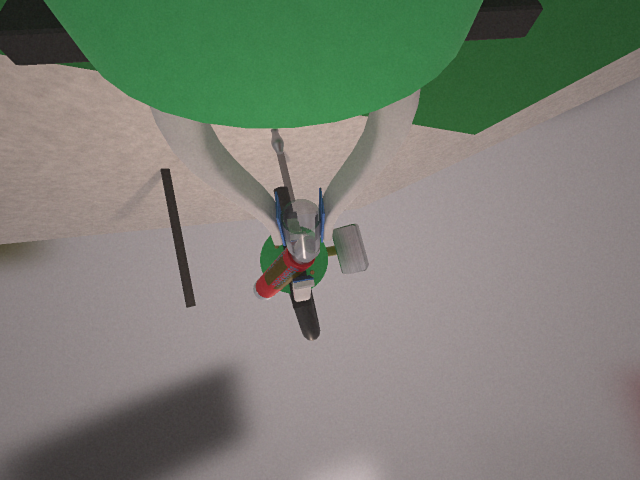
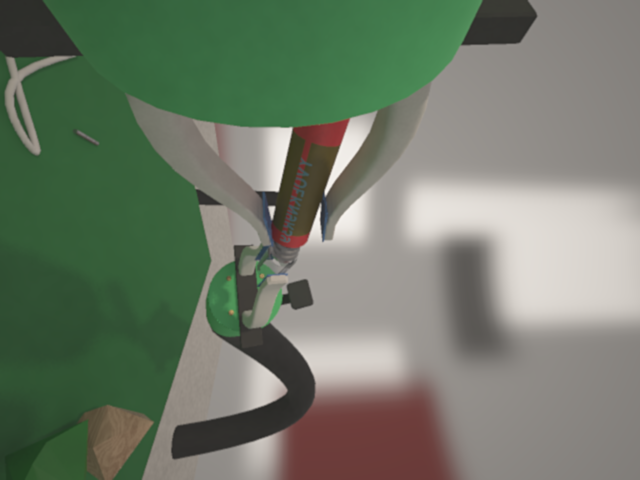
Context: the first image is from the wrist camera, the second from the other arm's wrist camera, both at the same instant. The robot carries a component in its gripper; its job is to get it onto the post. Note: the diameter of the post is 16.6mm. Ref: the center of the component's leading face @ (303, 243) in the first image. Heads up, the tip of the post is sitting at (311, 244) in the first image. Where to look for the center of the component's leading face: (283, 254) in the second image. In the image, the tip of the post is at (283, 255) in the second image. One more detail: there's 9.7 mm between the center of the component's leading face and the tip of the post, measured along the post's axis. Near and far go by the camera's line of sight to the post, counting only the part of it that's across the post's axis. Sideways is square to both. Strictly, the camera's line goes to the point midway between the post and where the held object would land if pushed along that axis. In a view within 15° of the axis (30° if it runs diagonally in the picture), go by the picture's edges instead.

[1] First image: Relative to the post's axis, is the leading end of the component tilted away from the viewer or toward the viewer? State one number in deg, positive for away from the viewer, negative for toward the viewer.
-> +18

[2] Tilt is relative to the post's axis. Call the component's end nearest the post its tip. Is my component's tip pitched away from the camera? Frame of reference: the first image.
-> Yes.

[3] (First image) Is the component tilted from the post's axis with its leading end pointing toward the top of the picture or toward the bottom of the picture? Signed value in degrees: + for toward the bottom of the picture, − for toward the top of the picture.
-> +17

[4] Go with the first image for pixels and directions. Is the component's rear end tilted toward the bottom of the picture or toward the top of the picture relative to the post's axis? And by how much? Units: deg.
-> 17 degrees up

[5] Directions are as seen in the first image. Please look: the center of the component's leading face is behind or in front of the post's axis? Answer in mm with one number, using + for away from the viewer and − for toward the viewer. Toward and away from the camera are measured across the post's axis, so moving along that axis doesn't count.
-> -10
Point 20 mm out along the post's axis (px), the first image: (324, 231)
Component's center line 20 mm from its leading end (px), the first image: (301, 228)
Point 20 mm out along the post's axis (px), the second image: (277, 276)
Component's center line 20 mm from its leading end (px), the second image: (274, 263)
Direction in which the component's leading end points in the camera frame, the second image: [0.40, -0.37, -0.84]
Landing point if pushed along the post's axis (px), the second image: (286, 243)
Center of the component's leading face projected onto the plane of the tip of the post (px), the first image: (297, 249)

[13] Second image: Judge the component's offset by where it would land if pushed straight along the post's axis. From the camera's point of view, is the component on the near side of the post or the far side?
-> The far side.

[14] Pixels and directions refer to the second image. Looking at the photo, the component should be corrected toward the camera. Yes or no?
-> Yes
